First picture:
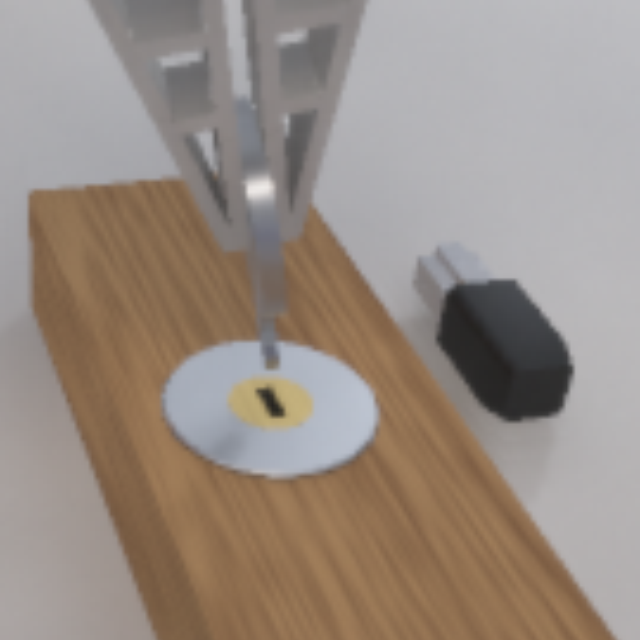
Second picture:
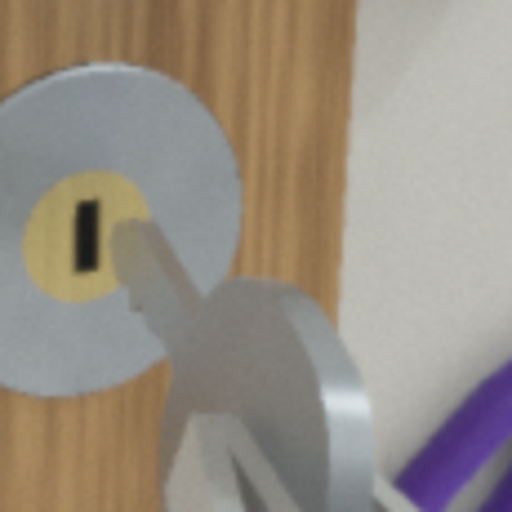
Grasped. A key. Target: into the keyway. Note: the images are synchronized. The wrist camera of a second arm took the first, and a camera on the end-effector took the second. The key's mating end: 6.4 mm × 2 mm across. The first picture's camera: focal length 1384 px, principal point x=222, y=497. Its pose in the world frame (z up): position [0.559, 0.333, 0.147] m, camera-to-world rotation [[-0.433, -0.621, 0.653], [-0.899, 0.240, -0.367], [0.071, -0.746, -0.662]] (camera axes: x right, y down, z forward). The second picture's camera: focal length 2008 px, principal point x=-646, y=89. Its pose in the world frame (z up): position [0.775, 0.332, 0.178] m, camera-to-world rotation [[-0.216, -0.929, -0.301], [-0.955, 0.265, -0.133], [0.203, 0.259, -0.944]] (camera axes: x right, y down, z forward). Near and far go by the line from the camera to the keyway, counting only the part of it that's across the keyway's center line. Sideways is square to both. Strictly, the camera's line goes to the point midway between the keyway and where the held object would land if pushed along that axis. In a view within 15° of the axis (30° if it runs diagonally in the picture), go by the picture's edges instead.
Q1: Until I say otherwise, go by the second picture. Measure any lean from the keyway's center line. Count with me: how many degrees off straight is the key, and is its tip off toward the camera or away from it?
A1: 4 degrees, away from the camera.
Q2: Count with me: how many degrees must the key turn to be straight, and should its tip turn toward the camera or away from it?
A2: 4 degrees, toward the camera.
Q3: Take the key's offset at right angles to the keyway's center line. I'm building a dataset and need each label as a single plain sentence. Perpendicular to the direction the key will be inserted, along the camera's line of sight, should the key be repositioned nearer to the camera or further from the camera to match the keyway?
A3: It should be repositioned further from the camera.
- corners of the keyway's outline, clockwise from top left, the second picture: x=74, y=201, x=100, y=197, x=98, y=270, x=73, y=275
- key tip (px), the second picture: x=122, y=232
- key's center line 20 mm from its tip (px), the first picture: x=260, y=269
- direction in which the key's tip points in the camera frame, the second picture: [0.02, -0.47, 0.88]
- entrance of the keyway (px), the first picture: x=270, y=402
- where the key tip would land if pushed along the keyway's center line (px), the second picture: x=89, y=213
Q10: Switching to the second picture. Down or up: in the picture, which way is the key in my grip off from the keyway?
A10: up
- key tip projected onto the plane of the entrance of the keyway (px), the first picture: x=267, y=393
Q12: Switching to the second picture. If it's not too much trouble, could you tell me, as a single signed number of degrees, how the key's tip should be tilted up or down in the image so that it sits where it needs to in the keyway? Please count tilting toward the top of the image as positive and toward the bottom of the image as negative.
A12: -18°
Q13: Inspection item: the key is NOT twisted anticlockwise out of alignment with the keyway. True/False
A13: True
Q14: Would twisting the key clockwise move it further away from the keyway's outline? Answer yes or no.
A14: Yes
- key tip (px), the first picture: x=270, y=364
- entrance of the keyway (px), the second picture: x=86, y=236
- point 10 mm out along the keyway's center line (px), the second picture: x=151, y=275
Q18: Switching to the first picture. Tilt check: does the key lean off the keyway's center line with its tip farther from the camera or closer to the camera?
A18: farther
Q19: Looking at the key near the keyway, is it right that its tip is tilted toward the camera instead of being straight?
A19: No
